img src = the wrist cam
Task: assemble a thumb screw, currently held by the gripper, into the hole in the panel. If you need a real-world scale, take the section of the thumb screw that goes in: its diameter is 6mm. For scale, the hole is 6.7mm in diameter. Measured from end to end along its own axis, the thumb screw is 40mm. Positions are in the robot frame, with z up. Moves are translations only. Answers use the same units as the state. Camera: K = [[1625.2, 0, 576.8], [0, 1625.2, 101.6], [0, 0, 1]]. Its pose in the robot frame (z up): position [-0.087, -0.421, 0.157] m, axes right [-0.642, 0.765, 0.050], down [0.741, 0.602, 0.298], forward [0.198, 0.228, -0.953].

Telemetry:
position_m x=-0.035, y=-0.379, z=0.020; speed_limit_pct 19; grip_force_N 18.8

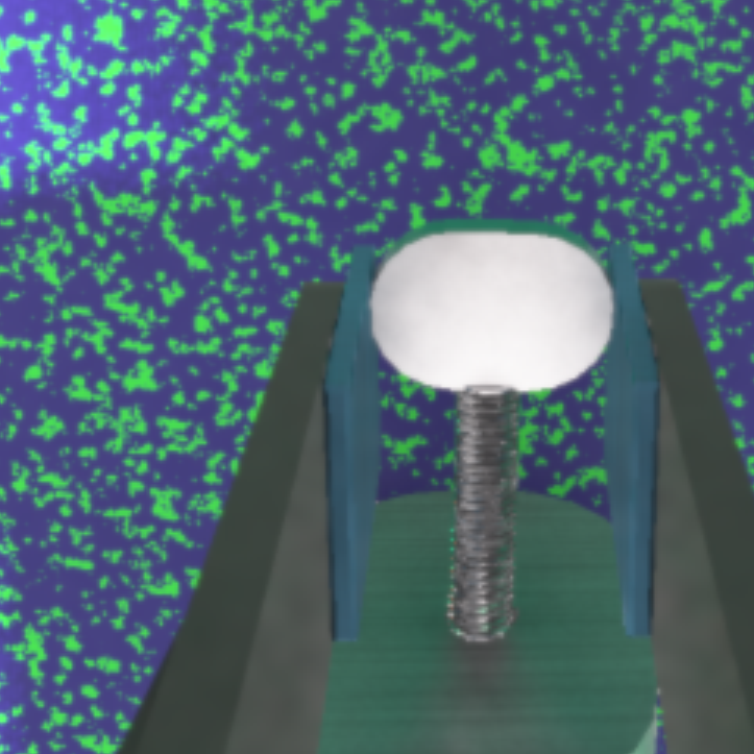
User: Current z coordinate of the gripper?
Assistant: 0.020
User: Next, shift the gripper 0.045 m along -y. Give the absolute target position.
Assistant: x=-0.035, y=-0.424, z=0.020
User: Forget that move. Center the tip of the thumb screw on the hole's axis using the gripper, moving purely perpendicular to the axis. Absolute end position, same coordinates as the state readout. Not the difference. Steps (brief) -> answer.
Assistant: Now at x=-0.035, y=-0.379, z=0.020
Move by x=0.000, y=0.000, z=-0.003
x: -0.035 + 0.000 = -0.035
y: -0.379 + 0.000 = -0.379
z: 0.020 - 0.003 = 0.017
Final answer: x=-0.035, y=-0.379, z=0.017
